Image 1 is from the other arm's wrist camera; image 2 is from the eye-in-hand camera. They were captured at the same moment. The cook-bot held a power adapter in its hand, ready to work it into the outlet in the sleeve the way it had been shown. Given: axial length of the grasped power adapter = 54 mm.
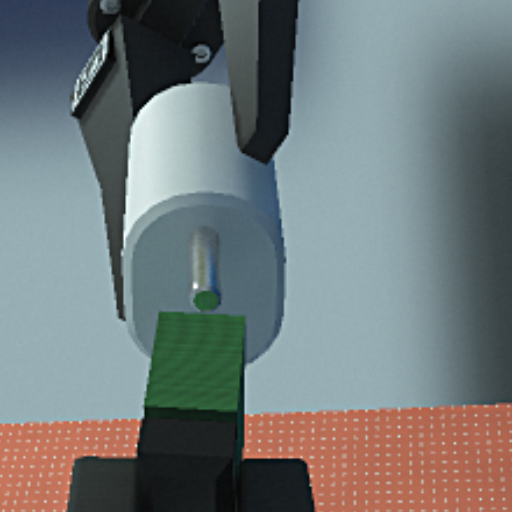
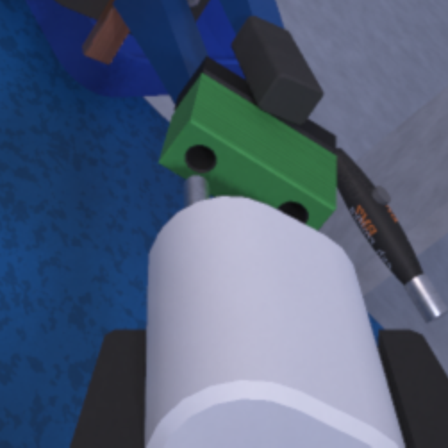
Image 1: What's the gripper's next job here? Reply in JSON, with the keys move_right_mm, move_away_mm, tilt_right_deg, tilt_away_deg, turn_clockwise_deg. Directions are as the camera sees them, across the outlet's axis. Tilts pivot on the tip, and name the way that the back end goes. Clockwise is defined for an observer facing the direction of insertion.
{"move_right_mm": 0.2, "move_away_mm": 0.0, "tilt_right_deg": 5, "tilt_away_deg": -8, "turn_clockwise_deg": 0}

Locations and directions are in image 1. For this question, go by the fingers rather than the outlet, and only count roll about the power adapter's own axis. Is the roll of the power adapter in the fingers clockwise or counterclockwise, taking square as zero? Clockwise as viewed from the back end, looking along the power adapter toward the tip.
Clockwise

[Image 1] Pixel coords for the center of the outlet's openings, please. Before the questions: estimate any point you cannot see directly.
[203, 394]

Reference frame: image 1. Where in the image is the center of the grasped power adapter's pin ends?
[206, 357]

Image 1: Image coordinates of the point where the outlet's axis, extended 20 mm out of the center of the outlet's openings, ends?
[215, 295]

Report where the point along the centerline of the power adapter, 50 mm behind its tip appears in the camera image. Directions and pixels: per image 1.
[201, 178]

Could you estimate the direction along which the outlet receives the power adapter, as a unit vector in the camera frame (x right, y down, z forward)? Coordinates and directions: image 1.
[-0.09, 0.61, -0.78]

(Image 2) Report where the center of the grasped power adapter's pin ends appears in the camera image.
[244, 210]

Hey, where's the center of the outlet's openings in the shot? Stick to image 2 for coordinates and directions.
[246, 187]

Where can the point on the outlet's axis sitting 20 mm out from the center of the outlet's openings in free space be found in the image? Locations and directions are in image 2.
[236, 261]

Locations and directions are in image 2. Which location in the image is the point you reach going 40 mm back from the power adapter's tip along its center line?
[268, 393]

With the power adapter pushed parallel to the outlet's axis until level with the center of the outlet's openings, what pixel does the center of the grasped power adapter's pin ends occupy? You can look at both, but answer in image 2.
[247, 186]

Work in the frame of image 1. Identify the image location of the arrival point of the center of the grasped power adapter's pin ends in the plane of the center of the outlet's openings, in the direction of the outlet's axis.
[201, 394]
